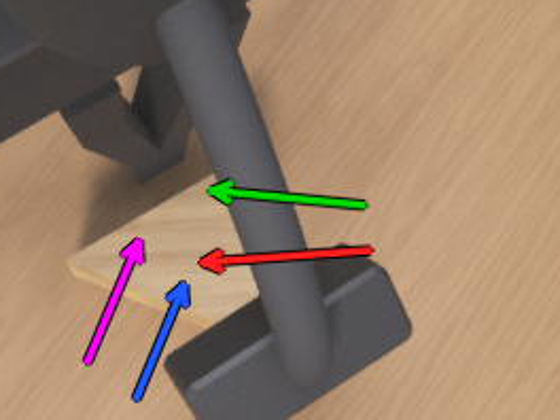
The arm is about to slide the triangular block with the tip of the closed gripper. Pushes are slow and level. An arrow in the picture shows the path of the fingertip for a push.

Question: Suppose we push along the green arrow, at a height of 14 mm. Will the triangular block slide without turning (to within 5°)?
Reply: No.
